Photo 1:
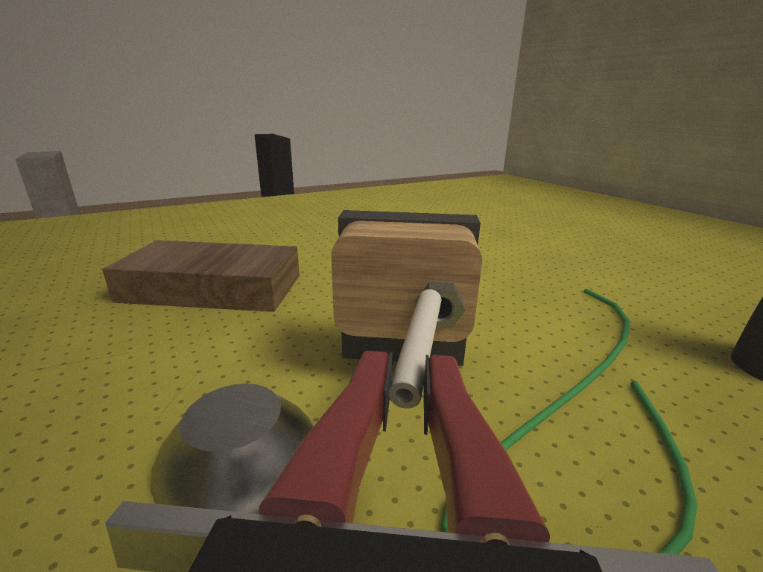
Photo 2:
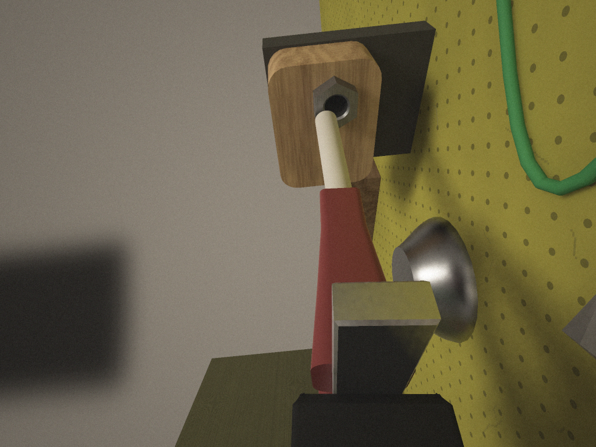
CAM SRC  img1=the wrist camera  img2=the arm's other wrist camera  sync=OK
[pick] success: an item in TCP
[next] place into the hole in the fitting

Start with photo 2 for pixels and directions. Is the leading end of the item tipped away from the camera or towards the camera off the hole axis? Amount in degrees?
Towards, 7 degrees
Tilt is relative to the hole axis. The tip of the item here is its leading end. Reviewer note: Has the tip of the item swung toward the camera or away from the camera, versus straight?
The tip has swung 7° toward the camera.
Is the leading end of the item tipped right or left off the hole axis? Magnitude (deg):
Right, 3 degrees
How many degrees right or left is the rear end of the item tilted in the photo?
3° left.
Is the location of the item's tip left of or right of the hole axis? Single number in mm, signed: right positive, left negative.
-7.0
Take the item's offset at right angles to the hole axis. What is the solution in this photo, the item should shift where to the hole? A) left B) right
B
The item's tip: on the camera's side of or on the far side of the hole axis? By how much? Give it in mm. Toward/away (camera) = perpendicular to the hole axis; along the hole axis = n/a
Far side, 4.1 mm
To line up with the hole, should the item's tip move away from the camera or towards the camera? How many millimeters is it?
Towards, 4.1 mm
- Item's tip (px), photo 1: (430, 299)
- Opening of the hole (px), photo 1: (440, 309)
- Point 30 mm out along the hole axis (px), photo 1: (443, 341)
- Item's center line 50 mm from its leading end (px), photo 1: (415, 353)
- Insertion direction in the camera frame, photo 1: [0.09, -0.42, 0.90]
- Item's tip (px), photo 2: (325, 120)
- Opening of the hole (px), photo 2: (336, 107)
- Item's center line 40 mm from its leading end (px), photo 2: (335, 173)
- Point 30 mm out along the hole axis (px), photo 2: (346, 138)
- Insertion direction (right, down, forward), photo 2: [-0.07, -0.71, 0.70]
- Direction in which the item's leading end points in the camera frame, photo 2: [-0.06, -0.80, 0.60]
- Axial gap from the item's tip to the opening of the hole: 0.9 mm
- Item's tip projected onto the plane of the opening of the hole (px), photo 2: (325, 119)
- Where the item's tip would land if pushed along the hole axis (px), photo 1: (429, 298)
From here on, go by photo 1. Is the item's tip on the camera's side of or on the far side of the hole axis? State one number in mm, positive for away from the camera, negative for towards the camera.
-6.4
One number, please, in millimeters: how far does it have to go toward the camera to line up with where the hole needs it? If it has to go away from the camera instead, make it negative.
-6.4 mm
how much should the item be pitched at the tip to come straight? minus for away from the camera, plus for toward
+2°
